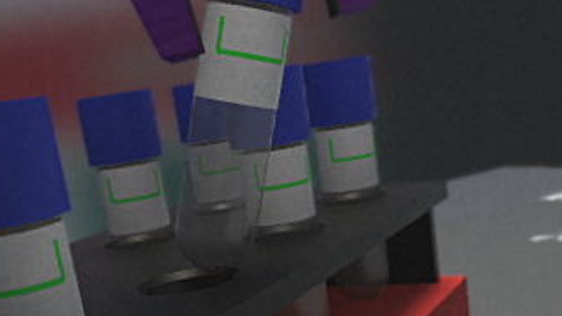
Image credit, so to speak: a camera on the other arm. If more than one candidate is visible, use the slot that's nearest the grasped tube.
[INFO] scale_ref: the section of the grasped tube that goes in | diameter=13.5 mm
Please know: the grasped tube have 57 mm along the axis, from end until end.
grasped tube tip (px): [210, 269]
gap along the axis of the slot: 0.6 mm

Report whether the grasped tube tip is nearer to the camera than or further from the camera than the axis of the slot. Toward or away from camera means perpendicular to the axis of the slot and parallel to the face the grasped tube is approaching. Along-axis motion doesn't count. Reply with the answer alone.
further

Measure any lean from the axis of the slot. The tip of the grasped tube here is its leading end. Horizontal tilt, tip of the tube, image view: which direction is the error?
Left

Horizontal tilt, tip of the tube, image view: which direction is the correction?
Right
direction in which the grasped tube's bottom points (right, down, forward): [-0.17, 0.95, 0.26]
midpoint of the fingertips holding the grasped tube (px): [269, 35]
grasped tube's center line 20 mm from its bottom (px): [228, 151]
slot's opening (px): [188, 280]
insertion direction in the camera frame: [0.15, 0.95, 0.27]
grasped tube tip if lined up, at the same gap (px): [187, 277]
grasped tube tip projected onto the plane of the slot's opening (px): [210, 272]

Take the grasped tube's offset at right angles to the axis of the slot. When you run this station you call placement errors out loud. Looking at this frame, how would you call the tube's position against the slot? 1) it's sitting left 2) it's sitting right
2

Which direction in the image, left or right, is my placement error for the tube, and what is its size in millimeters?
Right, 4.0 mm
